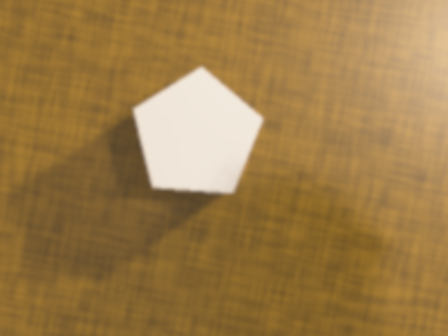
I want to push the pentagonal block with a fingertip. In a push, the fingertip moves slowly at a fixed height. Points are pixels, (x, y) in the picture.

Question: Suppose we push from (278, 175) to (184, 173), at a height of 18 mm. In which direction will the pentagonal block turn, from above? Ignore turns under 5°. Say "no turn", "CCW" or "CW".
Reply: CW
